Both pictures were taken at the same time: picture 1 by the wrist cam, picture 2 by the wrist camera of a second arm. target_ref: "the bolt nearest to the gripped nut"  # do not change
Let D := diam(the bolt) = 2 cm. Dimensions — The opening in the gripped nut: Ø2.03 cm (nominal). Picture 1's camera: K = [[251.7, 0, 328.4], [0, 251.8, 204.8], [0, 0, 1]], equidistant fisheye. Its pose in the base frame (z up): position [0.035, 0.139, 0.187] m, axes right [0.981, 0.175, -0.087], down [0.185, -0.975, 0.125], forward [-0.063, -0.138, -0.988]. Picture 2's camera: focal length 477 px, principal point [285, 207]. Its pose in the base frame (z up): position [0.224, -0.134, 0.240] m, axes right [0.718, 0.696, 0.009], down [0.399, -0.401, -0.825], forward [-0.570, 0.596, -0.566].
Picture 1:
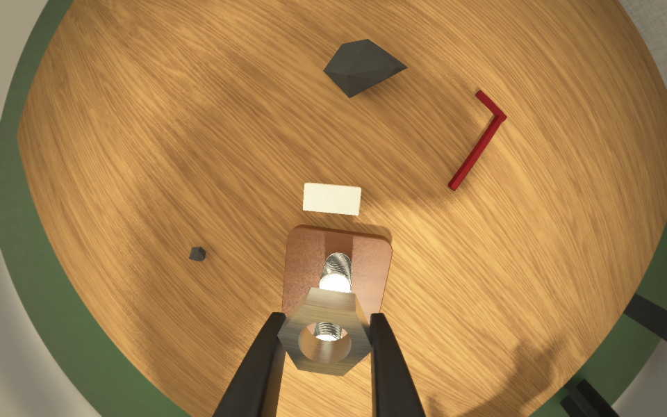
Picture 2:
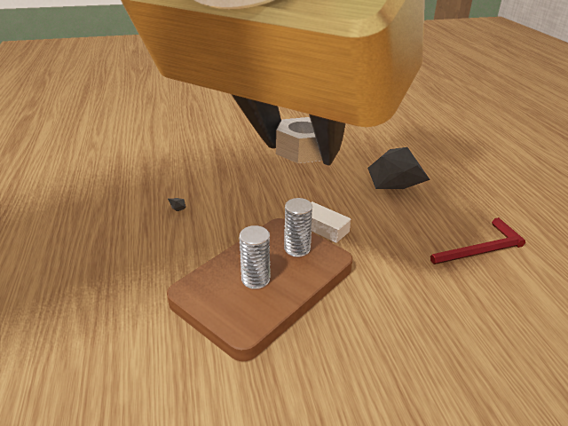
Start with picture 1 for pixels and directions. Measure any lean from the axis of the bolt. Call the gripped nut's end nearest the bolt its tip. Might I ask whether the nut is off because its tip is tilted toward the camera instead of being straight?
No
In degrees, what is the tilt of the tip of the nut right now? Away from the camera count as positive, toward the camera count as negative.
+3.3°
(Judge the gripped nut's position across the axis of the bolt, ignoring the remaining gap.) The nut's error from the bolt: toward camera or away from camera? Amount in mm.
Toward camera, 2.6 mm.
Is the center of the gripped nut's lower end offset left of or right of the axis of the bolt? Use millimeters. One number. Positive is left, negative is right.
0.4
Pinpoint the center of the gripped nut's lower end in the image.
[328, 322]
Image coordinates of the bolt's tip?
[334, 288]
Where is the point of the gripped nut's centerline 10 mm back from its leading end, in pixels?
[326, 334]
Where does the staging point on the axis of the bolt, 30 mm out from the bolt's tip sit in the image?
[330, 314]
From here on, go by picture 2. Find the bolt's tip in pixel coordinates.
[298, 205]
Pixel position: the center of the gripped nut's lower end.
[302, 151]
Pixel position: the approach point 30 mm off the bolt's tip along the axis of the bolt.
[299, 167]
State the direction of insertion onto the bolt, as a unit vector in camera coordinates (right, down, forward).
[-0.01, 0.82, 0.57]
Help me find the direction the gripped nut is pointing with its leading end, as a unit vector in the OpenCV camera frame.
[-0.04, 0.85, 0.53]
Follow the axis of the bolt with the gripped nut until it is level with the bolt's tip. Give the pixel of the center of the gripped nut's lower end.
[300, 203]
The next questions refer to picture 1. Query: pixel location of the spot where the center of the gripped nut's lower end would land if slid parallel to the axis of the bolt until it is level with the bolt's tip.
[334, 283]
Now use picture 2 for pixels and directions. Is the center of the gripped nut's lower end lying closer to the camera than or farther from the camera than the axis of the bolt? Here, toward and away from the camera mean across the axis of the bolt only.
Farther
